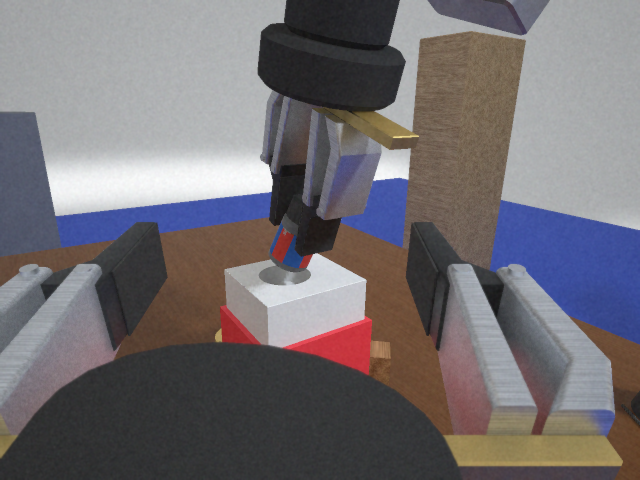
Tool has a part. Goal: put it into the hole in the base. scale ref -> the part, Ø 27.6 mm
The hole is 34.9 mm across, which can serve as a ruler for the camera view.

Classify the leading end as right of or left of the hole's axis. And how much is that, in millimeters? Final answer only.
1.3 mm right
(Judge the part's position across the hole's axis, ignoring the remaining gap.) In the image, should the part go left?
Yes
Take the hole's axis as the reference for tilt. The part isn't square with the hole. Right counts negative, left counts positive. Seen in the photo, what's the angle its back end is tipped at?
-22°
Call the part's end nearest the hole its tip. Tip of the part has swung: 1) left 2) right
1
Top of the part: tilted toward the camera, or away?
Toward
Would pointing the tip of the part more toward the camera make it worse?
No
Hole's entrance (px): x=284, y=274
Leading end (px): x=286, y=261
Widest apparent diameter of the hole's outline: 52 px
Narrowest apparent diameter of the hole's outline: 21 px
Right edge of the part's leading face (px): x=303, y=267
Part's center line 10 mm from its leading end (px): x=292, y=249
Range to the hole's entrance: 27.7 cm
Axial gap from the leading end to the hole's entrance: 8.2 mm
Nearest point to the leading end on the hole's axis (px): x=284, y=263
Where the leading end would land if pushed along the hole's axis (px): x=286, y=273
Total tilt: 23°
